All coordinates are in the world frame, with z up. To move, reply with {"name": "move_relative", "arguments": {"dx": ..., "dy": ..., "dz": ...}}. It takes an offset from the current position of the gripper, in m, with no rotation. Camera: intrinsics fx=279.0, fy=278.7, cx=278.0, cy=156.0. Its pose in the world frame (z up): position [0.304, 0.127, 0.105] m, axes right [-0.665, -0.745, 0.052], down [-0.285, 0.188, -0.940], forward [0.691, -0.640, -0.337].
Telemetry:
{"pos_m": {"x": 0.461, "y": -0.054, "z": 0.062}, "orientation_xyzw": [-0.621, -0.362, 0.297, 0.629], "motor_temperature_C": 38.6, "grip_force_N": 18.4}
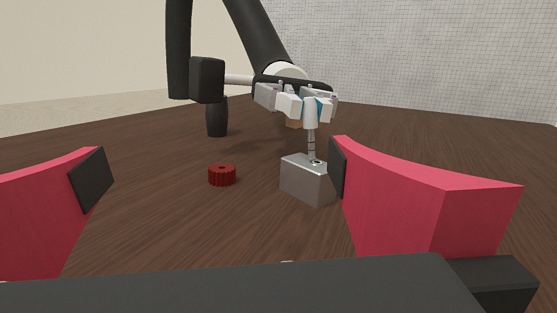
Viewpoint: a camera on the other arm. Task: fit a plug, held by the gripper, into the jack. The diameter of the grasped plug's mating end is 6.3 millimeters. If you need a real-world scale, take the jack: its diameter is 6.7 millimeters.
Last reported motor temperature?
38.6 C
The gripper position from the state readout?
{"x": 0.461, "y": -0.054, "z": 0.062}
